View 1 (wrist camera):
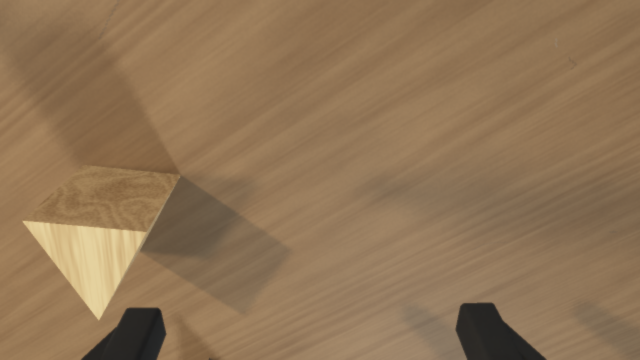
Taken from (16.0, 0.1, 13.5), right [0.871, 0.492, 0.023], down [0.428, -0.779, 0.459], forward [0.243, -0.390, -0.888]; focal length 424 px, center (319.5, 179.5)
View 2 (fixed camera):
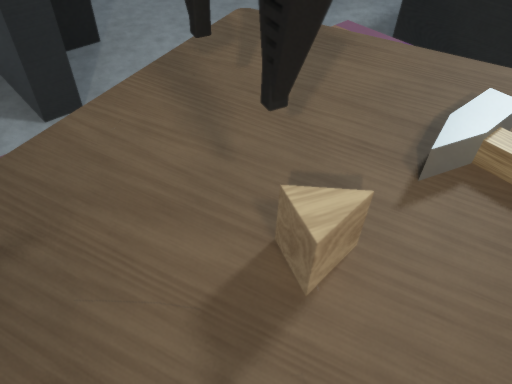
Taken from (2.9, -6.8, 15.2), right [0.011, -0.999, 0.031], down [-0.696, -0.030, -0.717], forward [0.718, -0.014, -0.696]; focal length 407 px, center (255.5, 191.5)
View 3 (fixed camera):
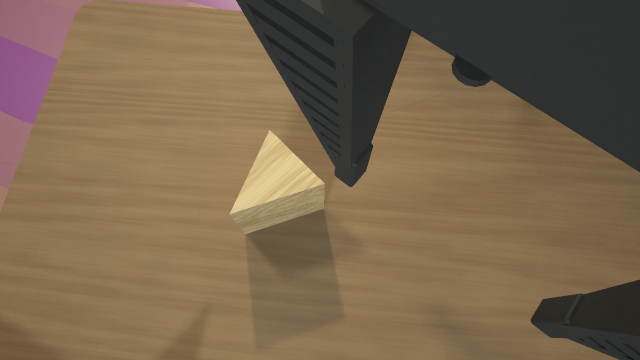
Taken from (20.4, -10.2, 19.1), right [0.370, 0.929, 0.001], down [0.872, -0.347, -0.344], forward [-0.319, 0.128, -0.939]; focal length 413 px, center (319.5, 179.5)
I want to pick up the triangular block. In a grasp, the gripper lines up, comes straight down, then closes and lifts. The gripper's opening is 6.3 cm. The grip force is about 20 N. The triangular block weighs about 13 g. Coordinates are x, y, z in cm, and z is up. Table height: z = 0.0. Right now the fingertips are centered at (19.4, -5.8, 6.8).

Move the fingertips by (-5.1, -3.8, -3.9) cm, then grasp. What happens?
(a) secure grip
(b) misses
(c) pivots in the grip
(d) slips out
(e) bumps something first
a

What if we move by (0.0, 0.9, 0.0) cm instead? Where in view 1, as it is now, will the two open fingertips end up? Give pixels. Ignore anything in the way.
(179, 292) and (483, 288)

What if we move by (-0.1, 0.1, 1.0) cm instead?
(146, 354) and (472, 348)

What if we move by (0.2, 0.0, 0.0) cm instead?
(175, 324) and (466, 320)

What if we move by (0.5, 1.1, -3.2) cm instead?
(229, 213) and (458, 211)
